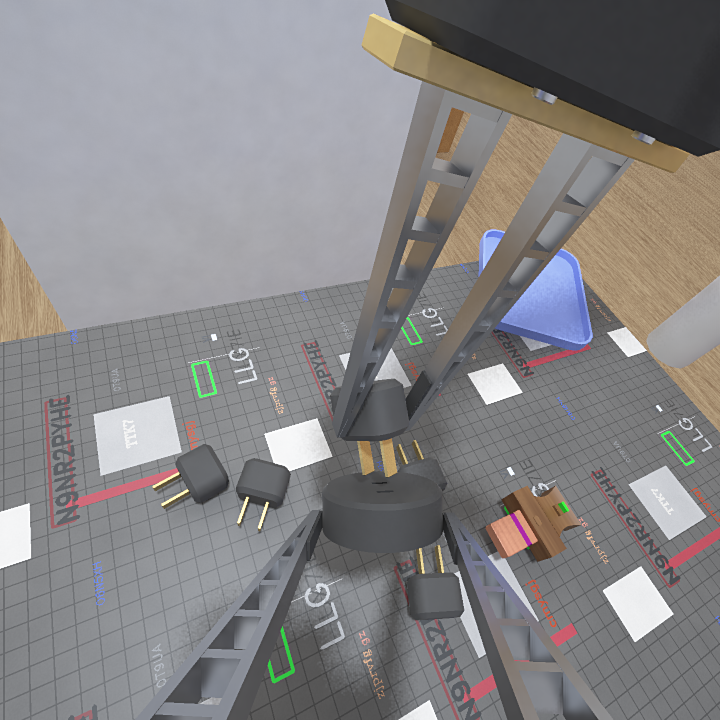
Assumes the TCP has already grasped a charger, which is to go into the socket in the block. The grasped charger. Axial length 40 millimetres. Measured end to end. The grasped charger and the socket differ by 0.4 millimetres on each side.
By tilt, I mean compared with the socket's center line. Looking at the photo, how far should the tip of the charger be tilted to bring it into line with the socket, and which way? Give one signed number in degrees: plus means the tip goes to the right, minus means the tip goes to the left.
-9°
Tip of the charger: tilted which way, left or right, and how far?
9° to the right
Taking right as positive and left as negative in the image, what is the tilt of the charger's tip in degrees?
9°
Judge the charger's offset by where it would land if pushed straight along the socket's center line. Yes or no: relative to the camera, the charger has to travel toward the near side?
No
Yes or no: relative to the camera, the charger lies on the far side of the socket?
No
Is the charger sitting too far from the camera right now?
No
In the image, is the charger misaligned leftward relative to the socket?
Yes
